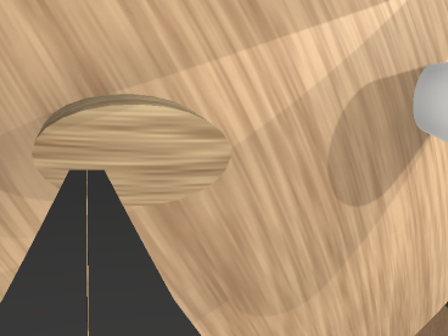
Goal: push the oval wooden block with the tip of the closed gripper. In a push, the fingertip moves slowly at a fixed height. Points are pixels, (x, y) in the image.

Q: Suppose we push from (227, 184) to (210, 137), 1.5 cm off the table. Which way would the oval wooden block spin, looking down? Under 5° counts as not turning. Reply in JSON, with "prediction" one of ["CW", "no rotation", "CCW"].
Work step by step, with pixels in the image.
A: In the image, it goes mostly up.
The center of mass is at (130, 147).
The push's line passes right of the center of mass.
Pushing up, right of the center of mass, turns it counterclockwise.
Answer: {"prediction": "CCW"}
